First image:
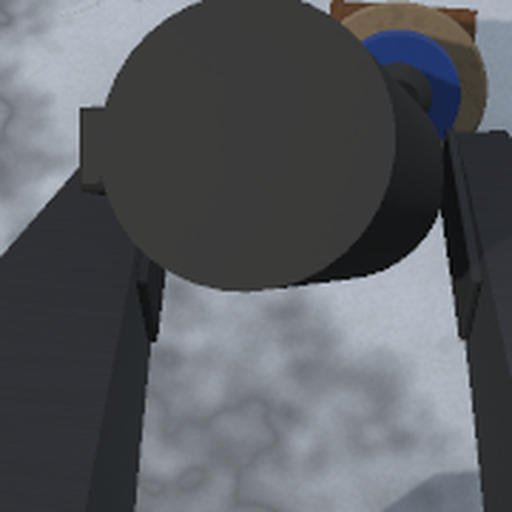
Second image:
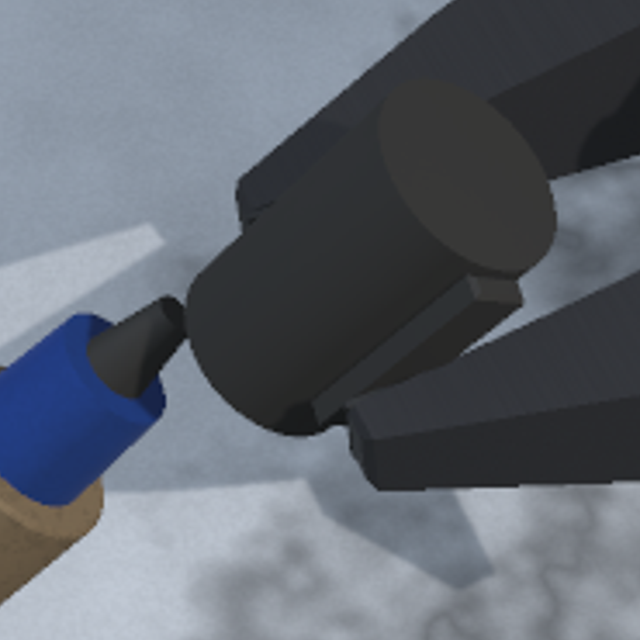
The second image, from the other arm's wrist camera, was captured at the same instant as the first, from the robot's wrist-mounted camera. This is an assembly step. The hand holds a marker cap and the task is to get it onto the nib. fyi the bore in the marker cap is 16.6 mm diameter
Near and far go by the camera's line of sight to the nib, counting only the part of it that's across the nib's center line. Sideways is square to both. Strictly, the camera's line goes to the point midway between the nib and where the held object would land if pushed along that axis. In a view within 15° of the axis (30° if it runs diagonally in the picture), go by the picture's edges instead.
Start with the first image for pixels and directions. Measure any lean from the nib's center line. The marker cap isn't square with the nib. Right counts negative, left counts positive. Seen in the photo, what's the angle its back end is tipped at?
8°

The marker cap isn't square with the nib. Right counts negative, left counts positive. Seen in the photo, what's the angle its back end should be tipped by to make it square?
-8°

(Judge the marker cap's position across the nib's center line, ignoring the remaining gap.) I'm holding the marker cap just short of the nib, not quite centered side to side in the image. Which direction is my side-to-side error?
Leftward.

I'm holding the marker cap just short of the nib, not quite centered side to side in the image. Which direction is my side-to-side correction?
Rightward.

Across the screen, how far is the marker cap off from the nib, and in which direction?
5 mm to the left

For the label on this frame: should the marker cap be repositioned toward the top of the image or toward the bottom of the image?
Top

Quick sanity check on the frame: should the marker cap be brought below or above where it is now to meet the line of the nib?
Above

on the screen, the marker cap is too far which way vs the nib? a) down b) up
a

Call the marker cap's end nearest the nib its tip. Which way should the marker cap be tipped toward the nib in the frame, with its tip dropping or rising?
rising
